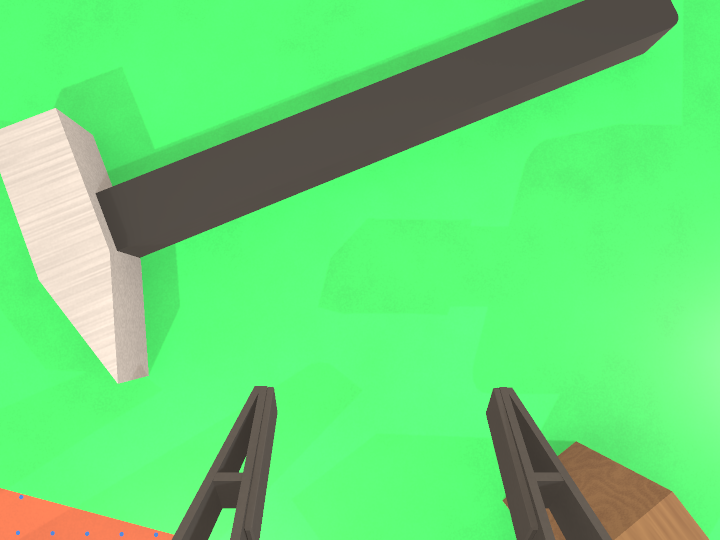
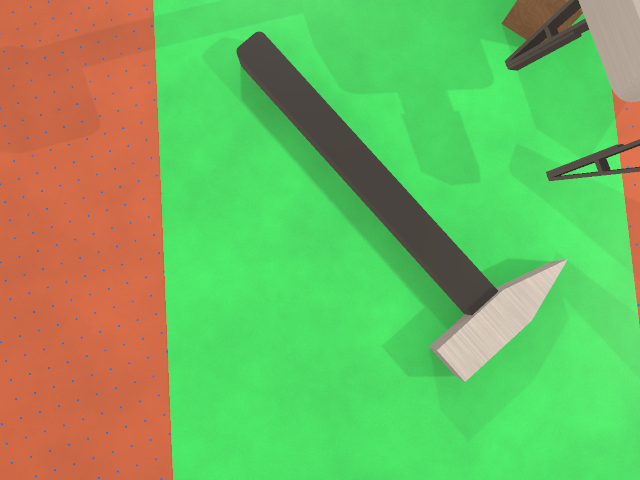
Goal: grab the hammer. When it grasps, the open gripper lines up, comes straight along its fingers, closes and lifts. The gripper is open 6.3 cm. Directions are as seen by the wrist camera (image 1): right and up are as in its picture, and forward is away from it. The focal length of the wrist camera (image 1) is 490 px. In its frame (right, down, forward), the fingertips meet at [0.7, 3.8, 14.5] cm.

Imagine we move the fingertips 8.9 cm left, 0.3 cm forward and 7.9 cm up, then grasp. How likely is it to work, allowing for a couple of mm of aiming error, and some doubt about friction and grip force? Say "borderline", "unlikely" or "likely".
unlikely
